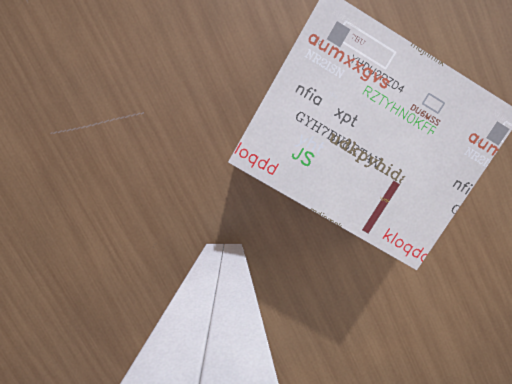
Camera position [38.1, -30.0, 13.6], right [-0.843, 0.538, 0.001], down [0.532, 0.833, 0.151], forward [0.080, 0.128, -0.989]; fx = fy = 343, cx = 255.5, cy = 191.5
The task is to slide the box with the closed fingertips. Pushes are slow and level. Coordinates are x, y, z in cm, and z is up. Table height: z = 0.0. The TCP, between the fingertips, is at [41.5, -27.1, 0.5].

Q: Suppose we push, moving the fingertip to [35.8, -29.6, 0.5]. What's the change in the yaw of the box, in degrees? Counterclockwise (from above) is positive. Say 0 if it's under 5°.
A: -22

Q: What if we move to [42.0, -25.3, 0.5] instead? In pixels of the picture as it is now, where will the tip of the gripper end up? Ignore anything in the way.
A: [237, 291]
